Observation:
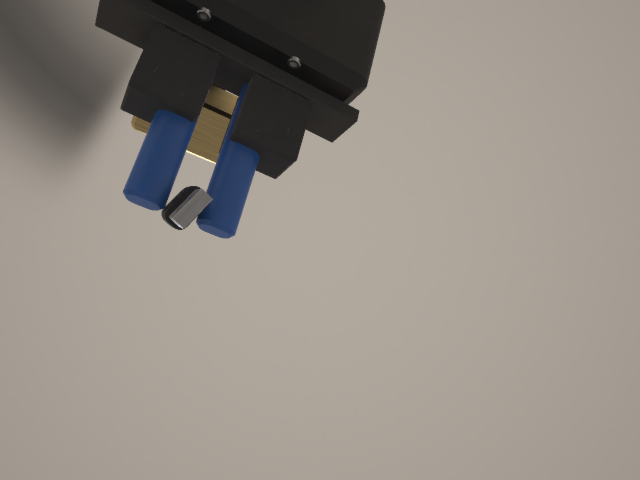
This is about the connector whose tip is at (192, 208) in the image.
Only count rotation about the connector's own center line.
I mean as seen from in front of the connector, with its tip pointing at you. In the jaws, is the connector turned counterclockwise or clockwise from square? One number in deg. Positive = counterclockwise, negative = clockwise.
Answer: -21.7
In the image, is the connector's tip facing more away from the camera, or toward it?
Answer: toward
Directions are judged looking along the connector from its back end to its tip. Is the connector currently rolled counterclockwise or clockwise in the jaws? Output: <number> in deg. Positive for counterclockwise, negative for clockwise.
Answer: +21.7
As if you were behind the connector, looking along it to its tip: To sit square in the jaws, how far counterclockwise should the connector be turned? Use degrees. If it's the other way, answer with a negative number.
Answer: -21.7
